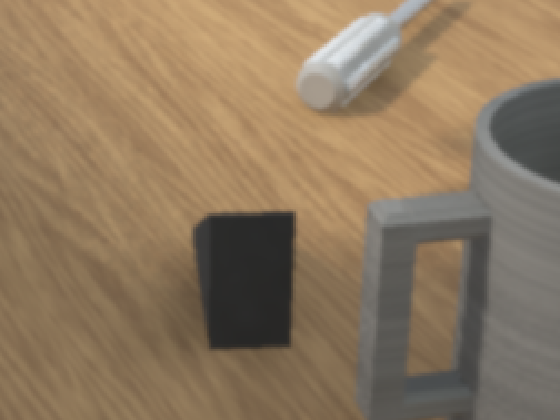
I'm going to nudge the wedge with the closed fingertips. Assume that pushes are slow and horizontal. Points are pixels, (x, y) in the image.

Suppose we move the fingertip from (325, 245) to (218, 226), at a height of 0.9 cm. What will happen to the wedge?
It slides, and turns counterclockwise by about 25° (seen from above).

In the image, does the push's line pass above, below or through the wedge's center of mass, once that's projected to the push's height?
Above it
